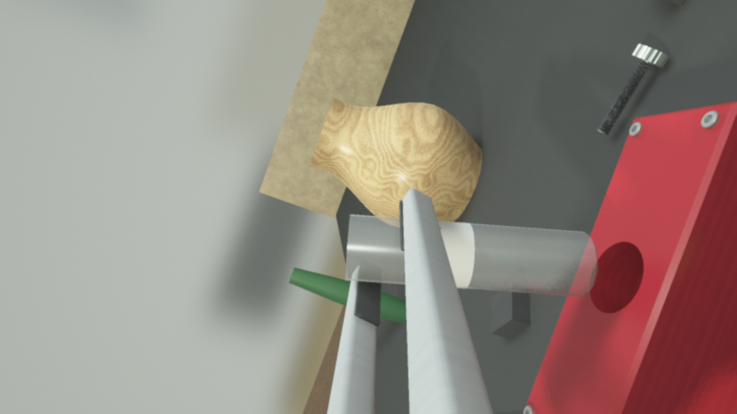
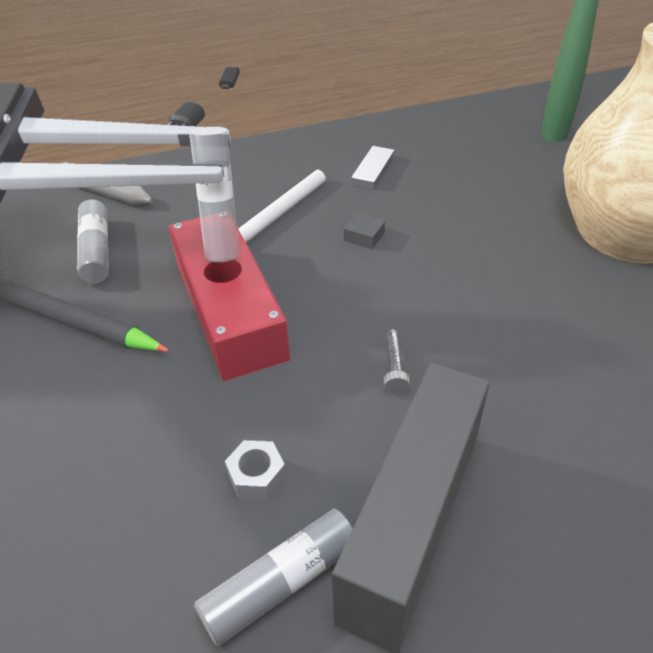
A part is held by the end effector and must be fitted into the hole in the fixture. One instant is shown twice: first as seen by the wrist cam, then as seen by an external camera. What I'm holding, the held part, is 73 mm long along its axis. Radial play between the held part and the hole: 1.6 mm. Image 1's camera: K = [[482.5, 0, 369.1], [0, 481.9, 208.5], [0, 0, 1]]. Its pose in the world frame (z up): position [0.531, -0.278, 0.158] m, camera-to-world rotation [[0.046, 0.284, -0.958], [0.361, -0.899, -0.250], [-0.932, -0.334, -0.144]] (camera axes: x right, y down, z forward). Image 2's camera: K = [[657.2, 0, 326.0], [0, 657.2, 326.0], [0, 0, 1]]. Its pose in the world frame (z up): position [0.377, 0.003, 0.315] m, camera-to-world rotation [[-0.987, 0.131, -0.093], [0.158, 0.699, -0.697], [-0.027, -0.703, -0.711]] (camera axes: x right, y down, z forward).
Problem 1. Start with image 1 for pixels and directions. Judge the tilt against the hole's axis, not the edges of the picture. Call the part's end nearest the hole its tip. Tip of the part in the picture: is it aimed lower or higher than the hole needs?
higher
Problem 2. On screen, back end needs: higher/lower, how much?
Higher, 16°
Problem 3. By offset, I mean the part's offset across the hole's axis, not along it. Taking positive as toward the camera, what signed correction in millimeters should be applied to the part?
+1.2 mm
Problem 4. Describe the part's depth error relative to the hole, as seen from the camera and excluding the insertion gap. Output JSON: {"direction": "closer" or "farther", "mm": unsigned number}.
{"direction": "farther", "mm": 1.2}
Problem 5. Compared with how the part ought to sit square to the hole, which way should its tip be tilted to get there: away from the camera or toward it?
Away from the camera
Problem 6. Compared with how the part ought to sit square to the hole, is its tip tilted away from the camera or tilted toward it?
Toward it
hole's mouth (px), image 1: (614, 276)
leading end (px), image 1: (583, 264)
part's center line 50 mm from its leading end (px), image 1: (422, 252)
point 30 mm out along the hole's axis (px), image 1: (529, 245)
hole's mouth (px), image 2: (222, 270)
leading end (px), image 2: (222, 256)
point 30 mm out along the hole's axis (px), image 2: (215, 230)
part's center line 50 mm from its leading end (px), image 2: (213, 173)
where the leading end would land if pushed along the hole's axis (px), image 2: (224, 270)
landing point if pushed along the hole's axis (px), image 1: (613, 274)
